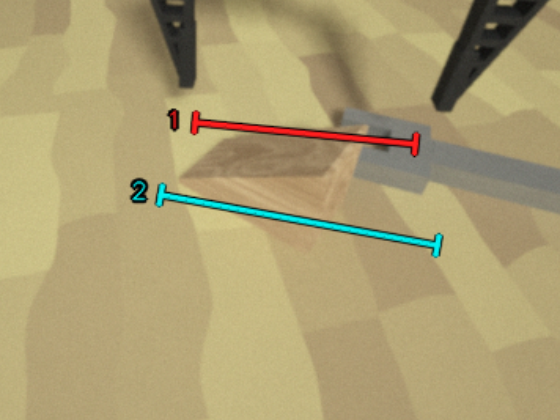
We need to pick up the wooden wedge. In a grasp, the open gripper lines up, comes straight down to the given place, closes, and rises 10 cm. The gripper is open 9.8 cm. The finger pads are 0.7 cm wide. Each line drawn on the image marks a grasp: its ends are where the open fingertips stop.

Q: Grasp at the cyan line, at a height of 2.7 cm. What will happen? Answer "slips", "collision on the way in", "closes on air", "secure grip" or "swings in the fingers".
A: closes on air
